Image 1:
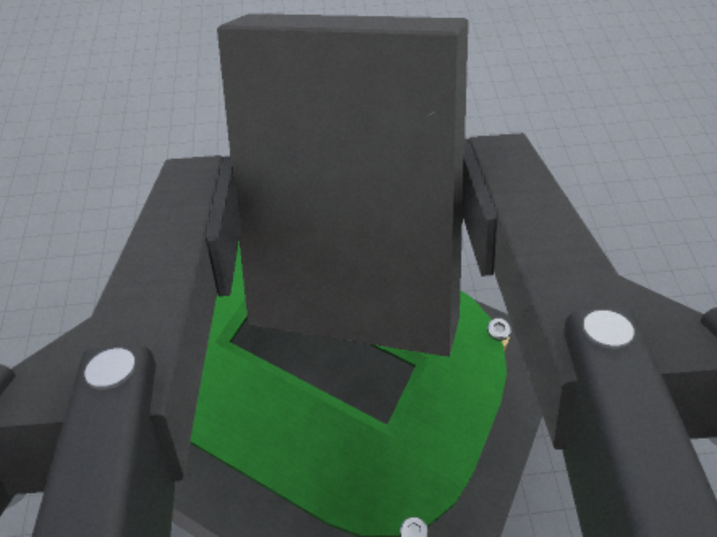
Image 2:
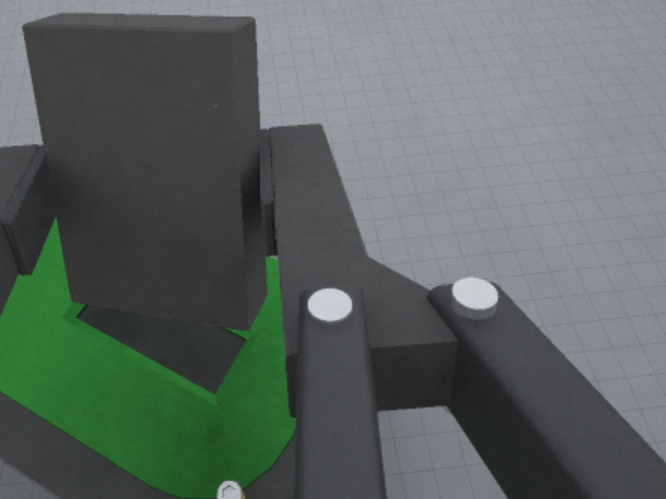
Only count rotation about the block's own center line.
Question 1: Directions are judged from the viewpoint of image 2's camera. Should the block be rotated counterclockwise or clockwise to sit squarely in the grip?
Counterclockwise
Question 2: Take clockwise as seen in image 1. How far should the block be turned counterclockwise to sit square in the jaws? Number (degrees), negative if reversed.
18.9
